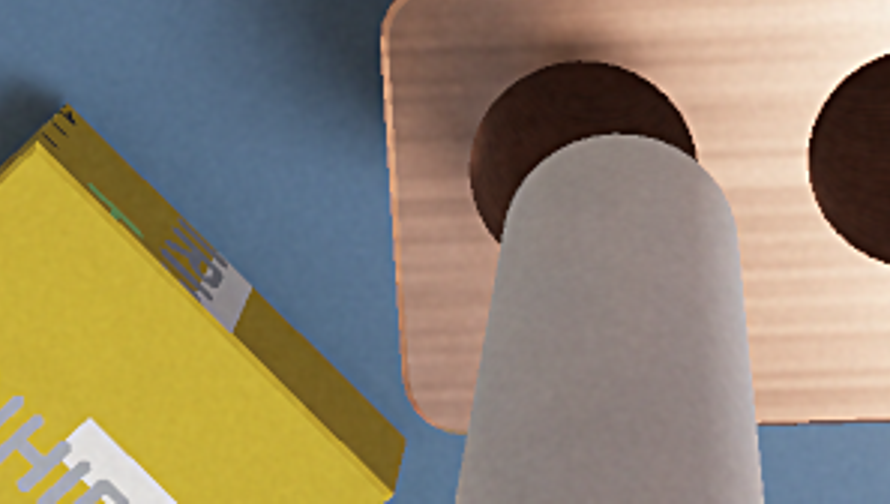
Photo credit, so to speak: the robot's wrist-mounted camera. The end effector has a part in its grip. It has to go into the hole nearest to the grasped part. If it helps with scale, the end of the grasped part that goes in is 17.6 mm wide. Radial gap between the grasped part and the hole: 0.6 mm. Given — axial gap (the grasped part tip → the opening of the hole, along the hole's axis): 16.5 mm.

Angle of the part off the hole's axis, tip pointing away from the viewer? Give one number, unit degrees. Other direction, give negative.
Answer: 0
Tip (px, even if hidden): [620, 243]
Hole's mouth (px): [583, 171]
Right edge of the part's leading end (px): [726, 250]
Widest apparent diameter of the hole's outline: 229 px
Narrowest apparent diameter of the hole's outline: 218 px
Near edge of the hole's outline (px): [590, 61]
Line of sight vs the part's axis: 20 deg
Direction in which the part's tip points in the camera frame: [0.04, -0.17, 0.99]
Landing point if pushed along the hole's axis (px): [623, 171]
